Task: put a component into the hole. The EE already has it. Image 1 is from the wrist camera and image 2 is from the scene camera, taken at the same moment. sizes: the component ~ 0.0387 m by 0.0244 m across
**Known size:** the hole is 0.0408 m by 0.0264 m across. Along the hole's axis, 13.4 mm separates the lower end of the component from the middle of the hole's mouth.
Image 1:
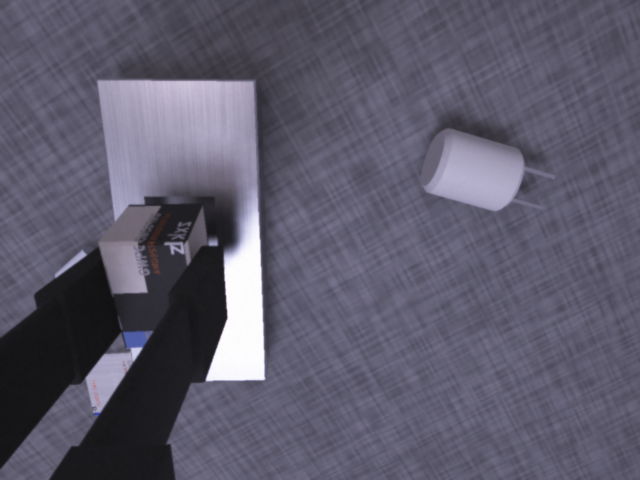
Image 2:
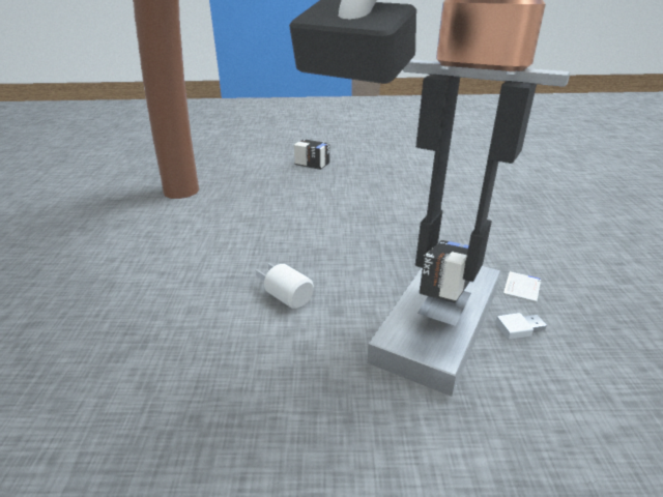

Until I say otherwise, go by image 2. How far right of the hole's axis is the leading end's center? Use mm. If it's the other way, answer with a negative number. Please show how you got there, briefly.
Leading end at (444, 288), hole at (445, 302)
Gap along the axis ≈ 13.4 mm
Pushed straight in, it lands at (442, 304)
Its miss has a component of 2.3 px left
Scale that way ≈ 1.48 px/mm
Offset = 2.3 / 1.48 = 1.6 mm
Final answer: -1.6

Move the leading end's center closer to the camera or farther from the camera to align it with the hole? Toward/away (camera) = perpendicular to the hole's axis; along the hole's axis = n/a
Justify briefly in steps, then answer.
Image 2: leading end at (444, 288), hole at (445, 302)
Image 1: leading end at (175, 252), hole at (183, 248)
Let g be the gap along the axis, d the offset away from image 2's camera, and s the offset to the right in image 2
s ≈ -1.6 mm
In image 2 it looks 9.3 mm out along the axis: 0.8 g + 0.61 d = 9.3
In image 1 it looks -1.0 mm across the axis (right is positive): 0.84 d - 0.54 s = -1.0
Solving: g = 13.3 mm, d = -2.2 mm
Final answer: farther

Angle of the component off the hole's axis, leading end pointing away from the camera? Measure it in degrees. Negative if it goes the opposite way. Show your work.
If it were straight, the component would be seen about 54° from end-on
It's seen about 67° from end-on
Its back end leans 67 - 54 = 13° farther from the camera, so its leading end points closer to the camera
Final answer: -13
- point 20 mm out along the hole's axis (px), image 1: (167, 265)
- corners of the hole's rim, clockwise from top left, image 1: (143, 196), (214, 196), (220, 296), (154, 296)
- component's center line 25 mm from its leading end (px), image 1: (156, 293)
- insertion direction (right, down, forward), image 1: [-0.03, -0.26, 0.97]
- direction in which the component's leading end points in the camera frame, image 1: [-0.08, -0.46, 0.89]
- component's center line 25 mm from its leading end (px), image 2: (450, 254)
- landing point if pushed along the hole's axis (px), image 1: (186, 241)
